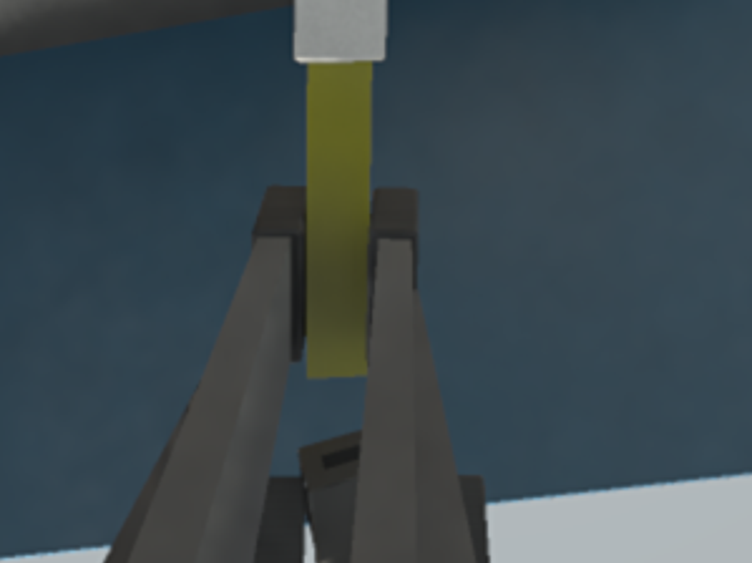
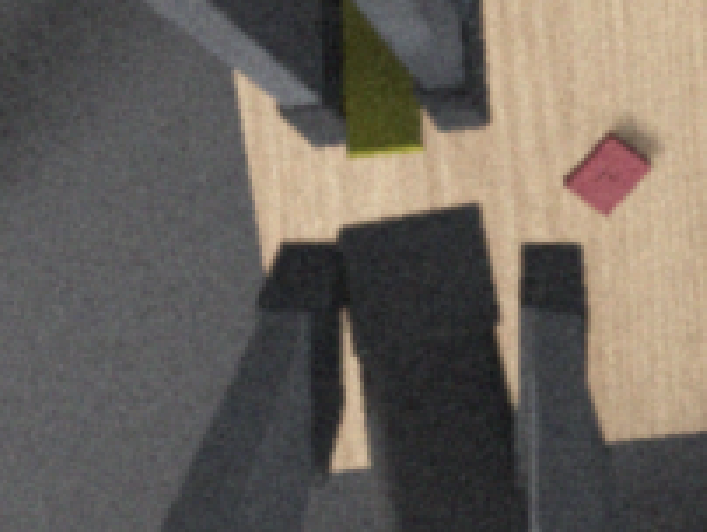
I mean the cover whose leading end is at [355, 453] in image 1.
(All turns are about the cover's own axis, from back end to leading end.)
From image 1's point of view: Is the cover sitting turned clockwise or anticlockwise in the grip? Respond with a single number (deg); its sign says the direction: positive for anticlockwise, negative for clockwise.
9

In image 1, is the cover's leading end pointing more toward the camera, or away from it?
Toward
